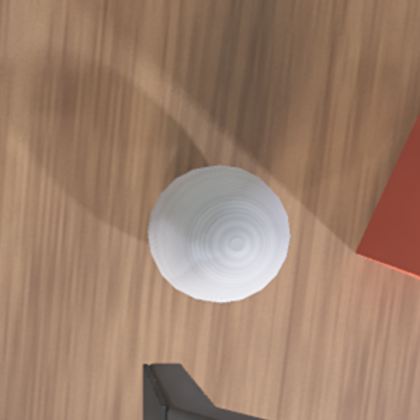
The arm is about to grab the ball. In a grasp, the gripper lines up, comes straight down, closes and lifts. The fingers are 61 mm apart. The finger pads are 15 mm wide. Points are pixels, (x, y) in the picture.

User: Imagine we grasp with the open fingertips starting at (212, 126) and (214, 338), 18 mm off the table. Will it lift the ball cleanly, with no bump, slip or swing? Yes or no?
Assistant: Yes
